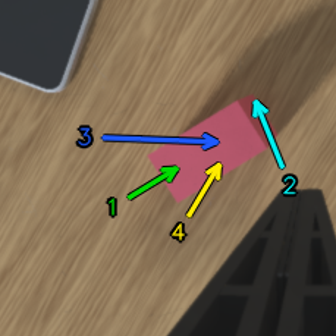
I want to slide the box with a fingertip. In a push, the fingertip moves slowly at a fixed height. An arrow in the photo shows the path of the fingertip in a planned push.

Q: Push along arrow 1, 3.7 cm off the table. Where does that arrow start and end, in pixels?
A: From (129, 197) to (175, 169)

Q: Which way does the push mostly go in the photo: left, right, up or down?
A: right

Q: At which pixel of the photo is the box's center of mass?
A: (217, 144)

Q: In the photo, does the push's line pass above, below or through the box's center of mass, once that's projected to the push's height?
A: Through it

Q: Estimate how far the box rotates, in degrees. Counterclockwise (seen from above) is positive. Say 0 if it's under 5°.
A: 0
